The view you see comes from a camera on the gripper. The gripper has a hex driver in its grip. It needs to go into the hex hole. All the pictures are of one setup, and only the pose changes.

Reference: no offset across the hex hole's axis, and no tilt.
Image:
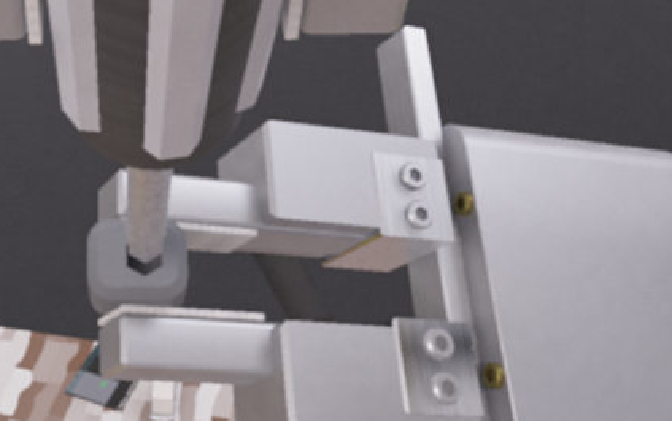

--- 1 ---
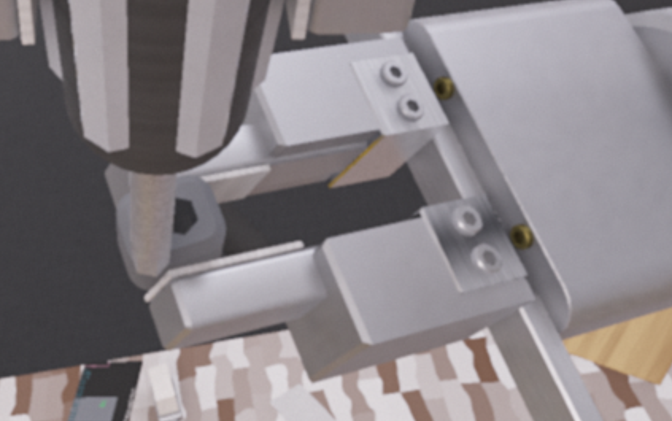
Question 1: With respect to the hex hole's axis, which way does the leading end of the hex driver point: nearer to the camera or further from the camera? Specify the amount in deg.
0°
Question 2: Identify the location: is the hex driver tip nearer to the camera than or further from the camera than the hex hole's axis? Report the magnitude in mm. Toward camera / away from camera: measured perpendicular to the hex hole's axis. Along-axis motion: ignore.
nearer, 9 mm
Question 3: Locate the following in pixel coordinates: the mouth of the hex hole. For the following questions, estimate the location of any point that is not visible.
(177, 215)
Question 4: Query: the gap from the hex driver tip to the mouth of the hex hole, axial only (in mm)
2 mm

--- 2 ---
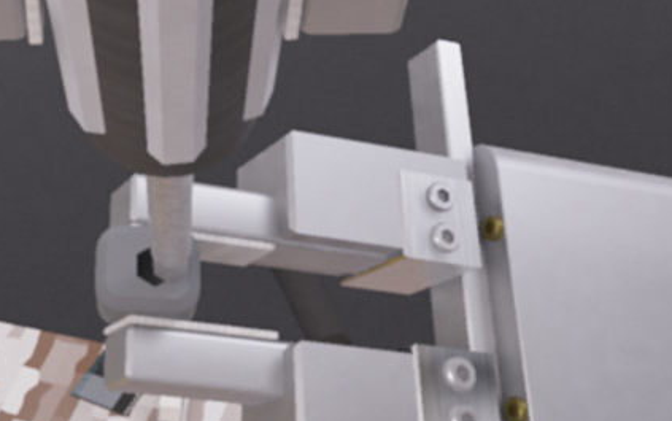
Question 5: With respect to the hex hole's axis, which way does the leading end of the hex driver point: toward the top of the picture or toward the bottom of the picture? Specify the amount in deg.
down, 2°
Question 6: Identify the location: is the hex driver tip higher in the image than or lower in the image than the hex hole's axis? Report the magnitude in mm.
0 mm
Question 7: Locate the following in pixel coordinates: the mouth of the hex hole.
(155, 265)
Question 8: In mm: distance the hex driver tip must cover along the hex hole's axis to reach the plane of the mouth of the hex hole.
Can't tell exactly from nearly end-on: probably 0 to 14 mm. A side view would settle it.

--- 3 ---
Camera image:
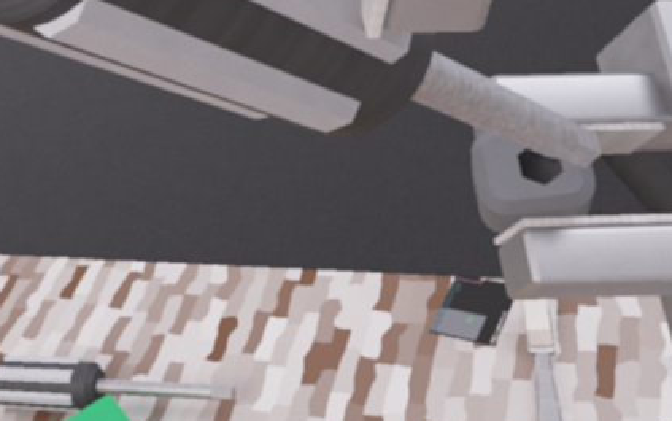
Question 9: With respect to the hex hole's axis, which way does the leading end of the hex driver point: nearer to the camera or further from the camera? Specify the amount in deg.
further, 11°
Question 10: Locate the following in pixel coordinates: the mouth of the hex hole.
(540, 163)
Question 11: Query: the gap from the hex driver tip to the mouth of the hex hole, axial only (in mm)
7 mm

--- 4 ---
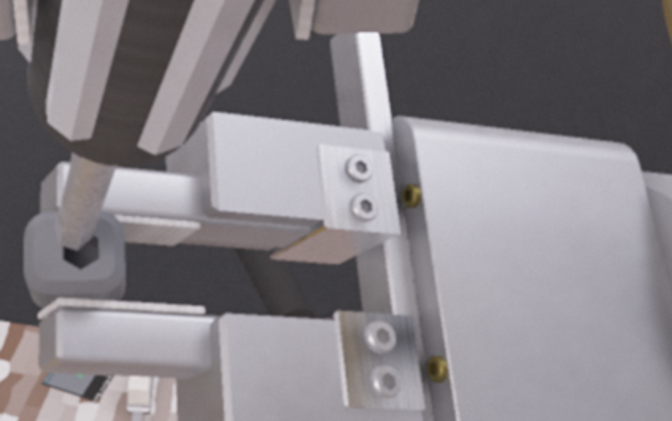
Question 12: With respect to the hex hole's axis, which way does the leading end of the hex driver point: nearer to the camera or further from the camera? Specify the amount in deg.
further, 2°
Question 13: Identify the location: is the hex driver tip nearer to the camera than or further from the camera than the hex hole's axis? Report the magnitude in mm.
further, 2 mm
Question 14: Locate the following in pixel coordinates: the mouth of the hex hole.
(80, 248)
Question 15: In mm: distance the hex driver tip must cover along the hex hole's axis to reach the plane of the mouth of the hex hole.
Can't tell exactly from nearly end-on: probably 0 to 19 mm. A side view would settle it.

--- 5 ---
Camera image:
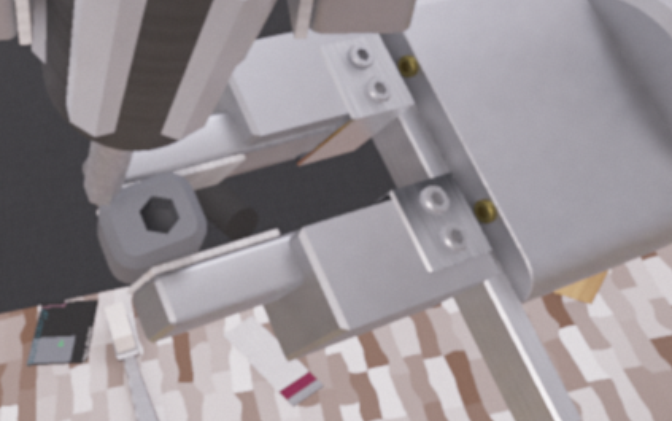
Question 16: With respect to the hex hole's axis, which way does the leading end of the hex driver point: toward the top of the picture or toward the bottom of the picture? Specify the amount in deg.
up, 3°
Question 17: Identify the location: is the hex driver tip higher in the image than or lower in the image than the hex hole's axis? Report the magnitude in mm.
higher, 3 mm
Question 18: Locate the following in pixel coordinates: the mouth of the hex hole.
(159, 214)
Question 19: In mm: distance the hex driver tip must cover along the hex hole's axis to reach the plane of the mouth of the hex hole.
Can't tell exactly from nearly end-on: probably 0 to 18 mm. A side view would settle it.

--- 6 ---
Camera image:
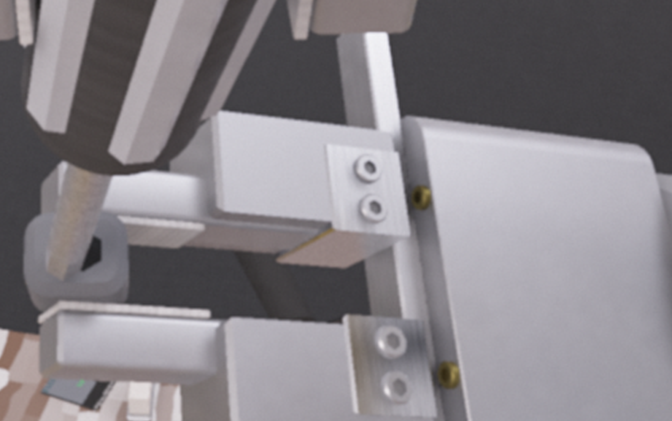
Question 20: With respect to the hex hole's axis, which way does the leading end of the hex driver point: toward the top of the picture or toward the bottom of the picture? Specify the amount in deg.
down, 2°
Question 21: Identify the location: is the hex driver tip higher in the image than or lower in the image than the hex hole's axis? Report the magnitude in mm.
lower, 2 mm
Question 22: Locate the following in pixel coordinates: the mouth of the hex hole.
(82, 250)
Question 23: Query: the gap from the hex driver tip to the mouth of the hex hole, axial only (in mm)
1 mm

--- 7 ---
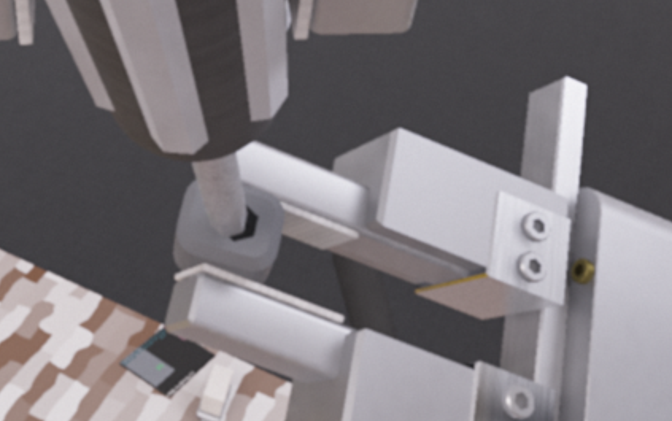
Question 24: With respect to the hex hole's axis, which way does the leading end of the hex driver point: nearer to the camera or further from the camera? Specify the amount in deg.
further, 5°
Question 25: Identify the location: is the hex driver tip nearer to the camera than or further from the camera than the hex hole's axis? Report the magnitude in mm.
nearer, 1 mm
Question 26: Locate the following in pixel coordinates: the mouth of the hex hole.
(238, 221)
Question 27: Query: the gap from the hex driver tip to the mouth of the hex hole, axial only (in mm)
2 mm
